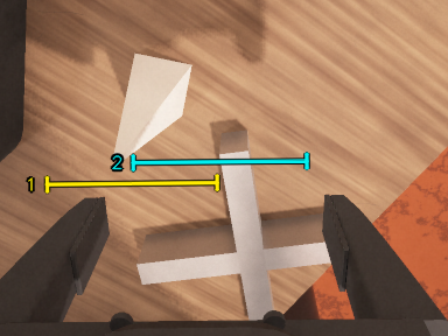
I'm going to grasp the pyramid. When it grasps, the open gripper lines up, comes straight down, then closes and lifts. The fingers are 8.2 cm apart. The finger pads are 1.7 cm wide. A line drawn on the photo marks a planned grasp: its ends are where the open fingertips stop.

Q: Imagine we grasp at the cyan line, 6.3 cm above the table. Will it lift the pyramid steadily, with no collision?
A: No
